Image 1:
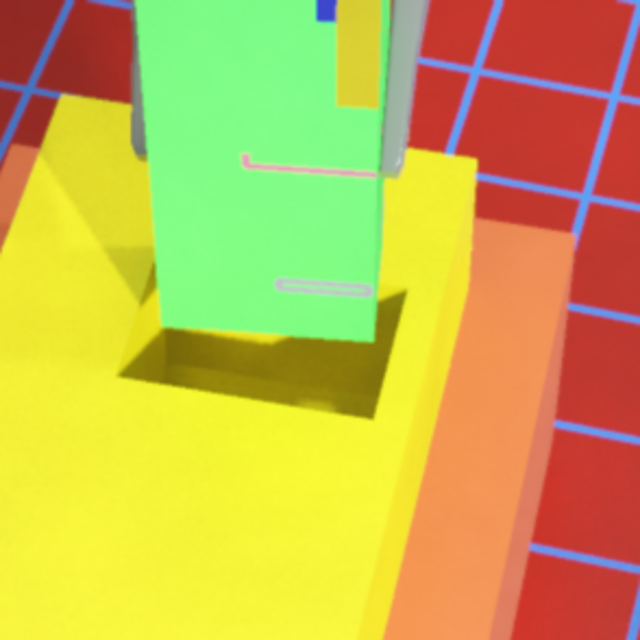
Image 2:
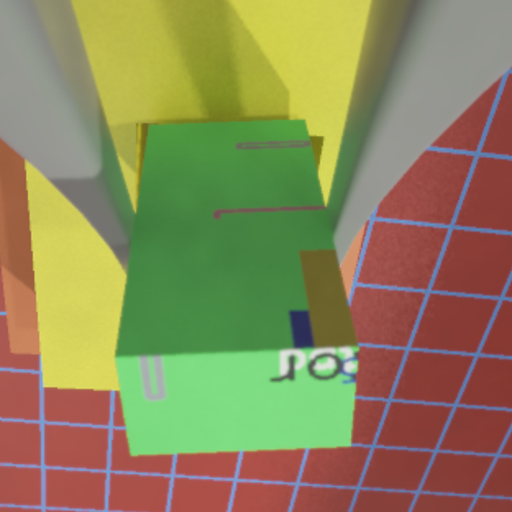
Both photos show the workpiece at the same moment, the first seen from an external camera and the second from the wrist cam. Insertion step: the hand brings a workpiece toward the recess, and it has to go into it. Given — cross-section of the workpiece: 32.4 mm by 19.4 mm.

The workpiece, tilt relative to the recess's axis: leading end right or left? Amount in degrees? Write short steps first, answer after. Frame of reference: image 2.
Leading end at [228, 163]
50 mm back along its center line: [234, 307]
If it were straight, that would be at [234, 307]
The difference has a component of 0.0 px right
At about 6.14 px/mm, that's 0.0 / 6.14 = 0.0 mm
Its rear end leans asin(0.0 / 50) = 0° that way
So: 0°

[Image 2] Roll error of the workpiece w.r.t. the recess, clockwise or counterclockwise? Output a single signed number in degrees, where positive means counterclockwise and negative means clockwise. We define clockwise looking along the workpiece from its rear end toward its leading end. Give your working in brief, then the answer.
Across its leading end, its midline runs from [153, 166] to [304, 160]
Matched to the recess, that would run from [153, 158] to [303, 168]
So it's rolled about 7° counterclockwise
So: 7

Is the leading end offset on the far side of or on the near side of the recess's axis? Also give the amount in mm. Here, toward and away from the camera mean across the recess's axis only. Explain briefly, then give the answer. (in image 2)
Image 2: leading end at [228, 163], recess at [226, 185]
Image 1: leading end at [273, 286], recess at [263, 332]
Let g be the gap along the axis, d the offset away from image 2's camera, and s the offset to the right in image 2
s ≈ 0.8 mm
In image 2 it looks -4.7 mm out along the axis: 0.49 g + 0.87 d = -4.7
In image 1 it looks 6.9 mm out along the axis: 0.66 g - 0.75 d - 0.1 s = 6.9
Solving: g = 2.7 mm, d = -6.9 mm
So: Near side, 6.9 mm
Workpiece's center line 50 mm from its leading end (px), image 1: [267, 43]
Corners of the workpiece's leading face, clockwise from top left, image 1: [176, 232], [382, 247], [372, 342], [161, 326]
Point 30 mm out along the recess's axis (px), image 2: [228, 262]
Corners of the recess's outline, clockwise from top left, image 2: [136, 122], [324, 136], [306, 241], [134, 231]
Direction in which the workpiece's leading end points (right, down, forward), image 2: [-0.03, -0.60, 0.80]
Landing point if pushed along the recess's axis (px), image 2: [228, 157]
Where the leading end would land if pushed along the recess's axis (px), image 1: [273, 298]

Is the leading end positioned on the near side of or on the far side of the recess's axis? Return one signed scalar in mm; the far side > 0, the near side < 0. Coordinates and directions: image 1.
6.8

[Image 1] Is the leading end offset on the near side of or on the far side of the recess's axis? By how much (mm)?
Far side, 6.8 mm
